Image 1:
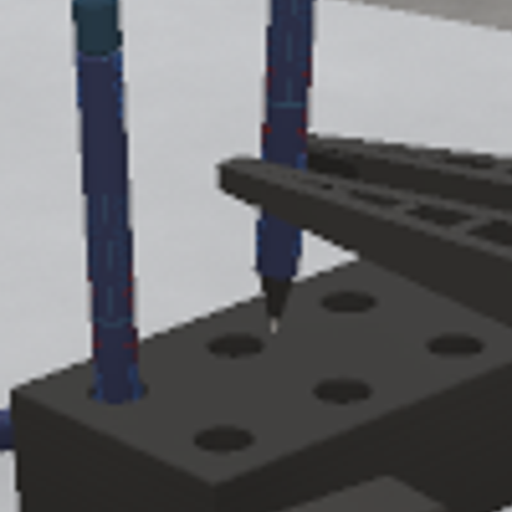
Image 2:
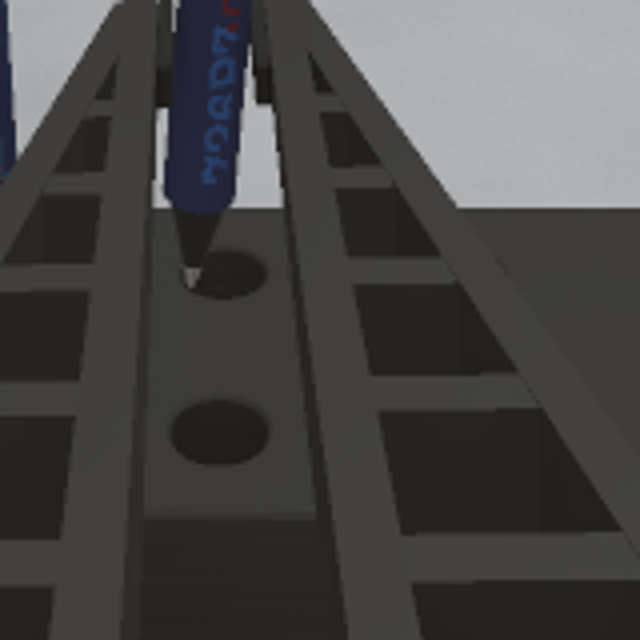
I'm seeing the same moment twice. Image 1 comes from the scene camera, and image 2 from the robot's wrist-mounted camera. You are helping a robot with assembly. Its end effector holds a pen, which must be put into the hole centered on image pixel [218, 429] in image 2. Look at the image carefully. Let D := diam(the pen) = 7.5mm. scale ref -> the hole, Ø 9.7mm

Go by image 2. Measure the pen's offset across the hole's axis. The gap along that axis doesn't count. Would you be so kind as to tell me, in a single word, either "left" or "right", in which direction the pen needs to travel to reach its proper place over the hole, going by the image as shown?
right
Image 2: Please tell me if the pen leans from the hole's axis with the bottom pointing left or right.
Left
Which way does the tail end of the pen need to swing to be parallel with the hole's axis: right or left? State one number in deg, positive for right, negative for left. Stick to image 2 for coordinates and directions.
-6
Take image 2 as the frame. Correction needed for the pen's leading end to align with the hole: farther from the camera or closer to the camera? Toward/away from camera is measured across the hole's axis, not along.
Closer
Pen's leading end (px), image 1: (273, 333)
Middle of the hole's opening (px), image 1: (342, 390)
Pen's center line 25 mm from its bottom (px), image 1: (282, 186)
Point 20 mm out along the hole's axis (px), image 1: (340, 276)
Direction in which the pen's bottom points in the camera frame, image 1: [-0.07, 0.88, 0.47]
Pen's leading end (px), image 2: (190, 285)
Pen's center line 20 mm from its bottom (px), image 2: (205, 112)
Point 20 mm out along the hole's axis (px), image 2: (212, 247)
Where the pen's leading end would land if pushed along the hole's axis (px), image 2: (193, 343)
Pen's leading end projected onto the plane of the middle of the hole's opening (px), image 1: (274, 372)
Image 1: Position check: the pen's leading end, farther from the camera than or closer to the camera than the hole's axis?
Farther
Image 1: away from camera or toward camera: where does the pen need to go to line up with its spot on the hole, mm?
toward camera, 7.9 mm
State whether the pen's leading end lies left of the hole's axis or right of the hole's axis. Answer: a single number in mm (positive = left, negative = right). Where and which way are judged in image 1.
11.2
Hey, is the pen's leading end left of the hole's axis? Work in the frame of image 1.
Yes
